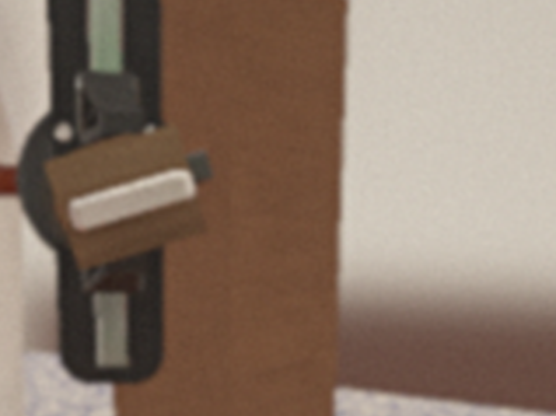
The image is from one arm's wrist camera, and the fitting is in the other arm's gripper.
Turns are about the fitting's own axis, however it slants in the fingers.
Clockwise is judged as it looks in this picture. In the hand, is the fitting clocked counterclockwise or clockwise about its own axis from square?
Counterclockwise
